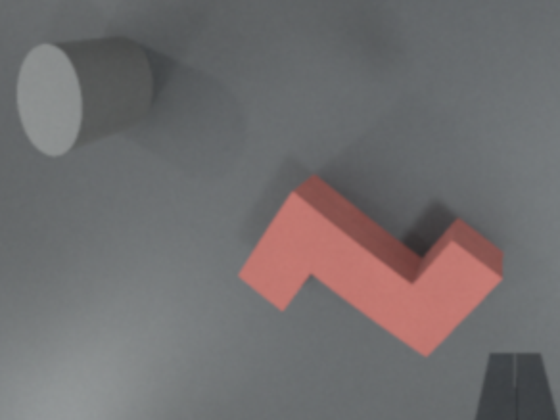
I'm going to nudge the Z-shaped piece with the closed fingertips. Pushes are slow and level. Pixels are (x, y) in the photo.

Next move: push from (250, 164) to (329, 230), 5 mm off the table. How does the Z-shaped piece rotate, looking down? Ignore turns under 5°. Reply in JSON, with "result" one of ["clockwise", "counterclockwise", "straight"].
{"result": "straight"}
